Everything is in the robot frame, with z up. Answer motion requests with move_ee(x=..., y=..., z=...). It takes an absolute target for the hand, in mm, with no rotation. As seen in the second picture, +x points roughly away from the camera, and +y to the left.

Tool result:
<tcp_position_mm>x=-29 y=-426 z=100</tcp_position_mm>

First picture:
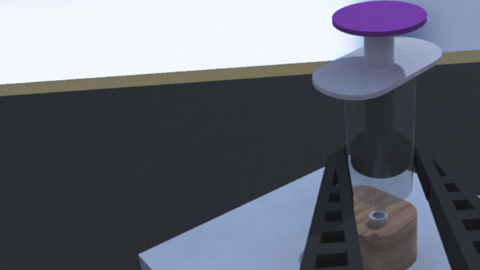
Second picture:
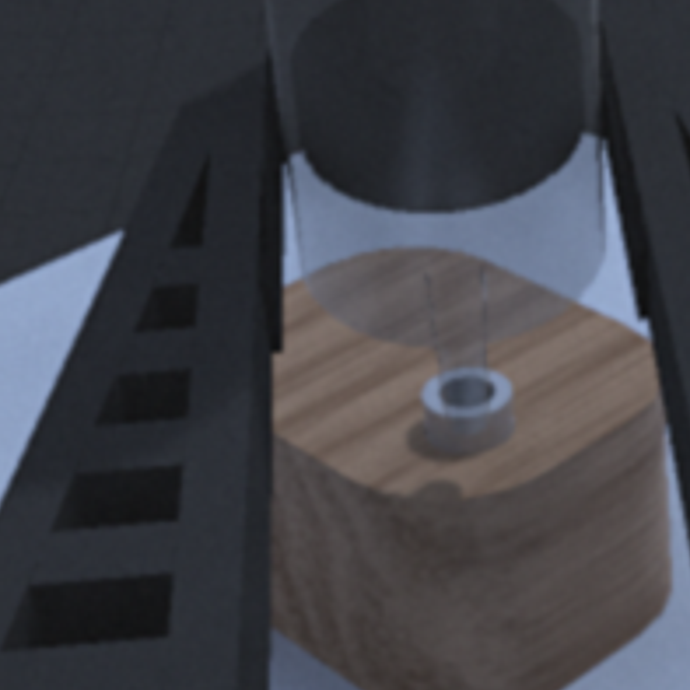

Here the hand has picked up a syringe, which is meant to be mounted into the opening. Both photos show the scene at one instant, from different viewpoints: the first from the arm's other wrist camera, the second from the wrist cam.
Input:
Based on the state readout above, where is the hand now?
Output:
x=-29 y=-426 z=100

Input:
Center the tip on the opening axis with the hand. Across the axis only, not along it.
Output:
move_ee(x=-22, y=-426, z=100)

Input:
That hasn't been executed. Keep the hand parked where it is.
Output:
move_ee(x=-29, y=-426, z=100)
